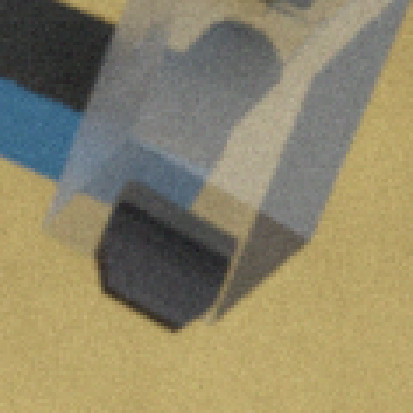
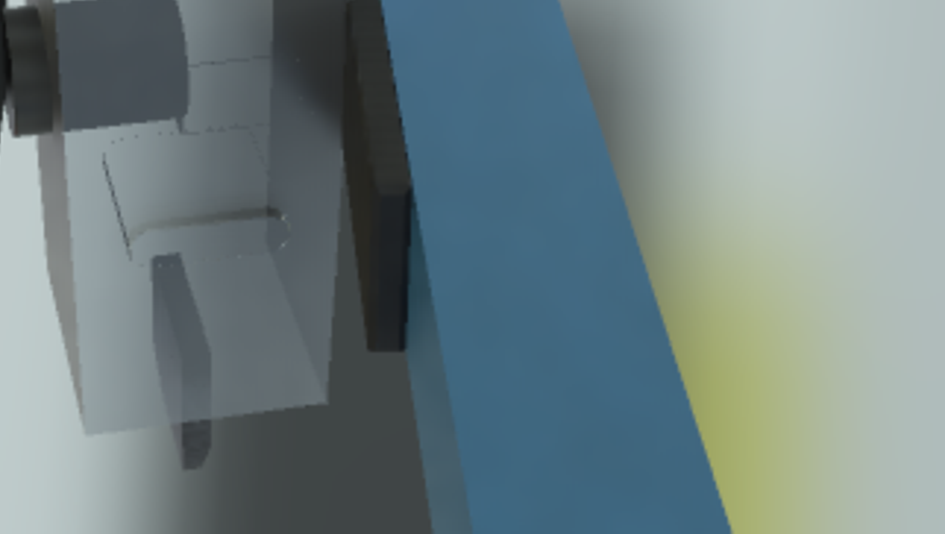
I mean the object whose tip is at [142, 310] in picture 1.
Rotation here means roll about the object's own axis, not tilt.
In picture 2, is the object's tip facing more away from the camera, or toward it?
away

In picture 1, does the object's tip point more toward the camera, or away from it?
toward

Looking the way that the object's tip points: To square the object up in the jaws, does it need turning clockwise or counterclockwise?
clockwise
